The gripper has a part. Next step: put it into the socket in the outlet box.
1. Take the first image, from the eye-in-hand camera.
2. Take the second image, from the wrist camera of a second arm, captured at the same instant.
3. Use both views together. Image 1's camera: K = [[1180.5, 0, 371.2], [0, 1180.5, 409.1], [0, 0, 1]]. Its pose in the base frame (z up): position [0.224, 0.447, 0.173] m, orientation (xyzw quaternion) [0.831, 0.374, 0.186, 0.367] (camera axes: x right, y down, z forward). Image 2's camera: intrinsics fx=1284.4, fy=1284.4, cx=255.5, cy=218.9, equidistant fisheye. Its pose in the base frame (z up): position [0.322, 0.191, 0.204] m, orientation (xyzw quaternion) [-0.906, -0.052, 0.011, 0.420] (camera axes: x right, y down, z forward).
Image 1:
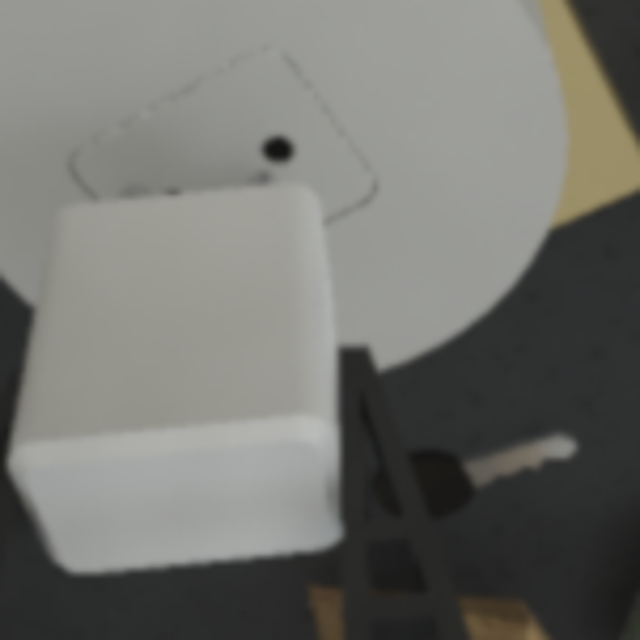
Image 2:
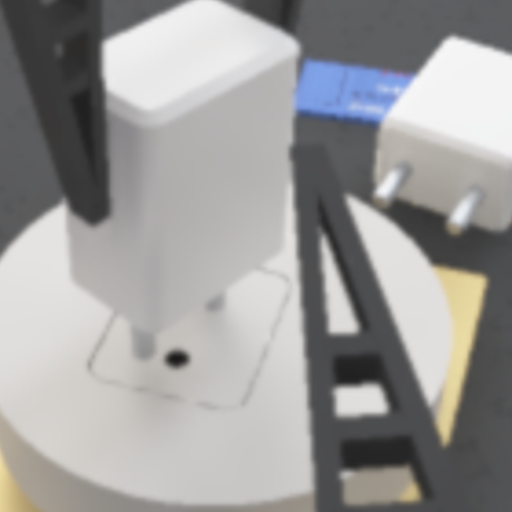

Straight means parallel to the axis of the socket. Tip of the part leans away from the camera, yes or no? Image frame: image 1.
Yes
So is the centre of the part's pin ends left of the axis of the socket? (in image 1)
Yes
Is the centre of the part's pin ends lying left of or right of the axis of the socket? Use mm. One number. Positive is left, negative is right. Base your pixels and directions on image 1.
3.6
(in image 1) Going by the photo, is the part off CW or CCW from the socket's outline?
It's off 26° CW.
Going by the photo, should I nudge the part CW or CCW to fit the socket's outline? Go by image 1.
Nudge it 26° CCW.
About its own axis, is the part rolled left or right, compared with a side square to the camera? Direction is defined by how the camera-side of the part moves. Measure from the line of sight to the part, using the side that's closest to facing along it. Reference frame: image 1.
Left
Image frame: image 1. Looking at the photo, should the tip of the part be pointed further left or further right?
It should be pointed further right.
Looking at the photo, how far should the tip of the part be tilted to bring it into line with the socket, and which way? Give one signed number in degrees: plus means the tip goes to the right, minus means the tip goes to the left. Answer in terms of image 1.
2°
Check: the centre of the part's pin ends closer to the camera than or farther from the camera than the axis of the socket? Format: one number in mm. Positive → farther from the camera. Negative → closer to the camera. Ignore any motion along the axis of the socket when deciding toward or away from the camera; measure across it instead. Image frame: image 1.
1.1
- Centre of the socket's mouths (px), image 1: (225, 177)
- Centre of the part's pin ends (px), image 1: (199, 187)
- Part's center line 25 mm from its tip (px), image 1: (194, 299)
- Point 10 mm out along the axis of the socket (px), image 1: (222, 220)
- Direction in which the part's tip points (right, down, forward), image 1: [-0.07, -0.73, 0.68]
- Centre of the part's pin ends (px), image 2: (179, 329)
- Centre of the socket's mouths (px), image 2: (192, 324)
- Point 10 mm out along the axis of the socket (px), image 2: (192, 286)
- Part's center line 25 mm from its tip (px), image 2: (179, 225)
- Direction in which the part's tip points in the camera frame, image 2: [-0.03, 0.79, 0.61]
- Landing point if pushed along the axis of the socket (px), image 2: (179, 335)
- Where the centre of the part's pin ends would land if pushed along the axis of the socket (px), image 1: (200, 180)
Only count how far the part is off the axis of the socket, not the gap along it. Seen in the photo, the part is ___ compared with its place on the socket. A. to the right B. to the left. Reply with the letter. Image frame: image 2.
B
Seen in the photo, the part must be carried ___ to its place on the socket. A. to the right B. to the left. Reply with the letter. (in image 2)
A
